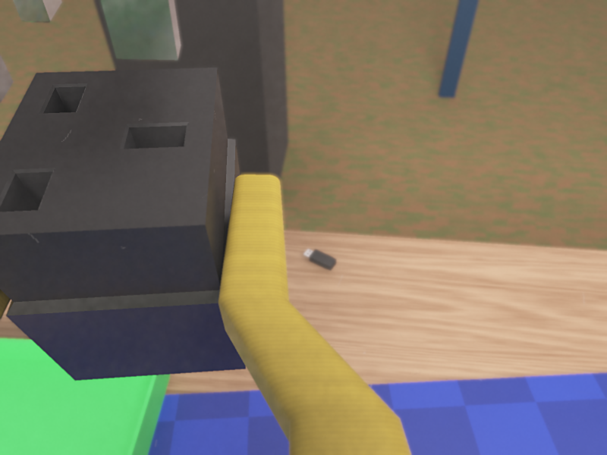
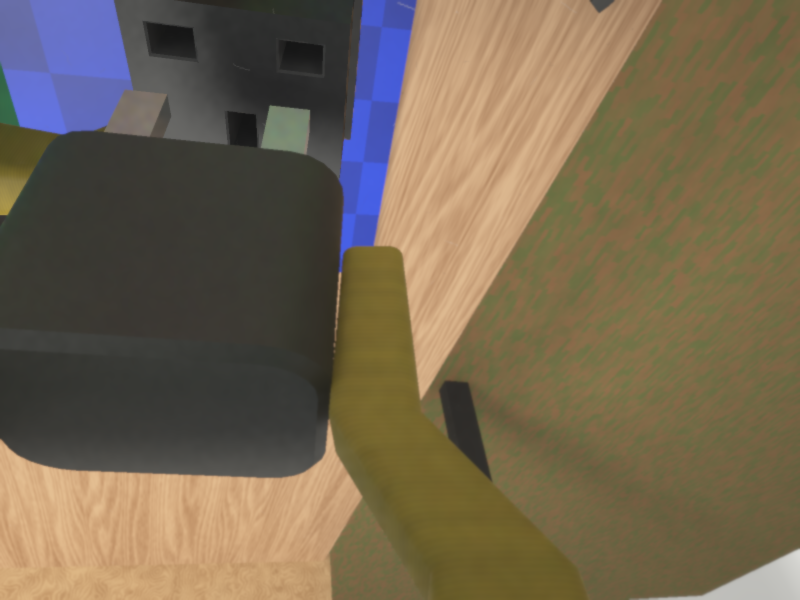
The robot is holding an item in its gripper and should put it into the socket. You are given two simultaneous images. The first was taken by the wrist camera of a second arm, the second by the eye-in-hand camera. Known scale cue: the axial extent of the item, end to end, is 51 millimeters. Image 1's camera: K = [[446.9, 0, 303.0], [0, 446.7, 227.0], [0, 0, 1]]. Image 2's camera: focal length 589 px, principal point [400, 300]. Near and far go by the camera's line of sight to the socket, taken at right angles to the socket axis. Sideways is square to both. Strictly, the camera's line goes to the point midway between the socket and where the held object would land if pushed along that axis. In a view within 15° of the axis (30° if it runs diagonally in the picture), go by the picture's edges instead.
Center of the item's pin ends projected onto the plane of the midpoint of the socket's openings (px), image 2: [240, 113]
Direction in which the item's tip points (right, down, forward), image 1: [-0.07, 0.64, 0.76]
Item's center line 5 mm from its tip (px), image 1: [81, 17]
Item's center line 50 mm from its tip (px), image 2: [155, 420]
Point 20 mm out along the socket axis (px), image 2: [218, 164]
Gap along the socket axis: 14 mm
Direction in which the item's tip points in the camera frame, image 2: [-0.01, -0.78, 0.63]
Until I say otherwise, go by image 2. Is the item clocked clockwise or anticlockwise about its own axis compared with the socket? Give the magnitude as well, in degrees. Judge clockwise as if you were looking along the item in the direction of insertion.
Clockwise, 0.2 degrees
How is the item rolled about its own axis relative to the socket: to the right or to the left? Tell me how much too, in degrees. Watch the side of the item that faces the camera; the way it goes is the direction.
Right, 0.2 degrees
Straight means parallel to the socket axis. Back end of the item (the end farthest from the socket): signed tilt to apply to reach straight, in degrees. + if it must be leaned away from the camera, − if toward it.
-2.4°
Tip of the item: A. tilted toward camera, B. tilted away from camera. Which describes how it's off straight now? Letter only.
A
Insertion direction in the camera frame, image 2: [0.00, -0.75, 0.67]
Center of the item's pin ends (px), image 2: [226, 157]
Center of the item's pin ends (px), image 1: [93, 53]
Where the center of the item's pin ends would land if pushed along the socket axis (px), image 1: [124, 136]
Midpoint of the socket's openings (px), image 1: [107, 136]
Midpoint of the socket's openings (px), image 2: [240, 100]
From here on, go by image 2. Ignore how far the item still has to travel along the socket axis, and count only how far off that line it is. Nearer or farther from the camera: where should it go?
nearer
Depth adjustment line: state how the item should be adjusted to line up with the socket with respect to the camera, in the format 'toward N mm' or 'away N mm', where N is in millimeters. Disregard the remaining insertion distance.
toward 3 mm
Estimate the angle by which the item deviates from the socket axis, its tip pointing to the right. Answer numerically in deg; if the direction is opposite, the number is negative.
-2.1
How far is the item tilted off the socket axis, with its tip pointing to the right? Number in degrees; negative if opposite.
-2.1
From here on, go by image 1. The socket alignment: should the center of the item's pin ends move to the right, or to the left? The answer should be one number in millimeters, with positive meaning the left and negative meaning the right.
2
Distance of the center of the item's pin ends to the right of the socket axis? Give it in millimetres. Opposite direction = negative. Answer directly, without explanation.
2
